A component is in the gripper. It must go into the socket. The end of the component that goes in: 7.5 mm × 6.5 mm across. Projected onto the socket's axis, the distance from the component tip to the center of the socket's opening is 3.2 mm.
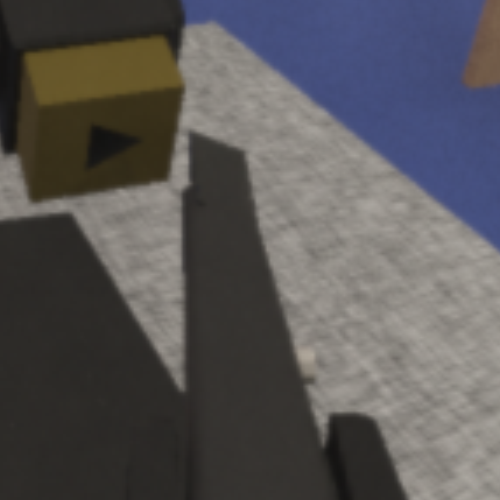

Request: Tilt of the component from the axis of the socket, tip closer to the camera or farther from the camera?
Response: Farther
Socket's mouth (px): (107, 145)
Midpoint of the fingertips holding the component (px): (249, 444)

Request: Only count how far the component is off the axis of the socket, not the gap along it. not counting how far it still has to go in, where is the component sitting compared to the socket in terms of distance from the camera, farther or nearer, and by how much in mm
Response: farther, 3.8 mm

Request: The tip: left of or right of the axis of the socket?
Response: Right

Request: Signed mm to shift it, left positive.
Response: 10.6 mm
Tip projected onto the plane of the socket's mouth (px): (198, 129)

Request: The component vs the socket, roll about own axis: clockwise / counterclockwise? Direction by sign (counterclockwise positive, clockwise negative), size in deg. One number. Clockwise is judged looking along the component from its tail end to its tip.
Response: 7
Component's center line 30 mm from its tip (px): (245, 408)
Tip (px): (207, 151)

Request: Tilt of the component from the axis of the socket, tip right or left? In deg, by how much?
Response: Right, 13 degrees

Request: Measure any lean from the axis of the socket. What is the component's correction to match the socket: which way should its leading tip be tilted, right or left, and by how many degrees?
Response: Left, 13 degrees
